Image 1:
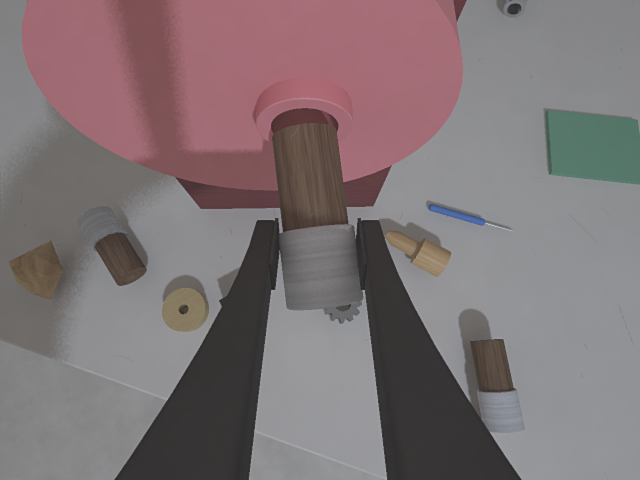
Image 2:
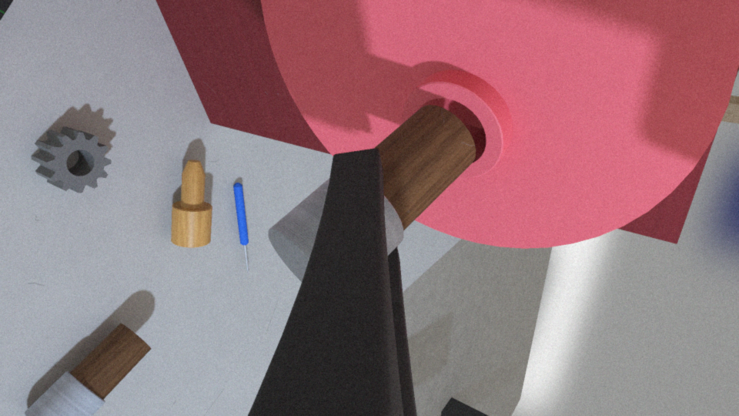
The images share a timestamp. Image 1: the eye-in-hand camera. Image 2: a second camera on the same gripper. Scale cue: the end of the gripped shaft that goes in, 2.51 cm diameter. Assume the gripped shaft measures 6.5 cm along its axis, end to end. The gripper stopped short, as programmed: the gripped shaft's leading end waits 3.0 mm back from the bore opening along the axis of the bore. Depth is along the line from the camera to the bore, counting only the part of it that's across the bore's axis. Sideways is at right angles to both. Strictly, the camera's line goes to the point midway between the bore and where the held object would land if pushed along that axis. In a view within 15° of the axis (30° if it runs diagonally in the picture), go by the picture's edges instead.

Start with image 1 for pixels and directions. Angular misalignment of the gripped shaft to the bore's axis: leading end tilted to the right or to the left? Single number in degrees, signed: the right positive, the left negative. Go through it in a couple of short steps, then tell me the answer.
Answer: Leading end at [304, 135]
50 mm back along its center line: [320, 264]
If it were straight, that would be at [306, 262]
The difference has a component of 14.5 px to the right
At about 2.76 px/mm, that's 14.5 / 2.76 = 5.3 mm
Its back end leans asin(5.3 / 50) = 6° that way, so its leading end points to the left
So: -6
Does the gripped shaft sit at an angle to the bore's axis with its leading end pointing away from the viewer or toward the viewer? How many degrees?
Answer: 12 deg toward
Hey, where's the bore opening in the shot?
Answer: [304, 127]
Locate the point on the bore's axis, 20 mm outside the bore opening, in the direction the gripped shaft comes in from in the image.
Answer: [305, 175]
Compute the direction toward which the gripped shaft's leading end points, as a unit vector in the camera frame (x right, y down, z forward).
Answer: [-0.12, -0.99, 0.08]
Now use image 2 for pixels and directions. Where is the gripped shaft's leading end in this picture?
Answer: [444, 137]
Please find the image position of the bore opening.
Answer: [449, 133]
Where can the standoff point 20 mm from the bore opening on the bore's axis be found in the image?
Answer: [420, 167]
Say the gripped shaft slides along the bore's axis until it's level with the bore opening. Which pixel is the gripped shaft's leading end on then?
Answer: [448, 132]
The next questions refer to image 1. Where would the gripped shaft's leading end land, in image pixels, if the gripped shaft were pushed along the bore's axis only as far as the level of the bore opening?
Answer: [304, 128]
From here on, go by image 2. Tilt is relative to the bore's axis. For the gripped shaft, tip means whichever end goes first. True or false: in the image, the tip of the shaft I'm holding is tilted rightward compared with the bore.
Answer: True
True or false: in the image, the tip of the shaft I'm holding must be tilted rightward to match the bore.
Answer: False
